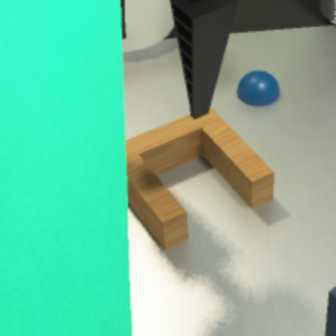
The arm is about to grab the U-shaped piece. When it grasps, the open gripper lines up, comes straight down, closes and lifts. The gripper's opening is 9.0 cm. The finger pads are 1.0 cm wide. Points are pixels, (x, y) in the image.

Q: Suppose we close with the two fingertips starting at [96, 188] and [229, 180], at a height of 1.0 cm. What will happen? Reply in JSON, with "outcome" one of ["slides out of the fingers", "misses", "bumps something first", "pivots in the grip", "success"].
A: {"outcome": "bumps something first"}
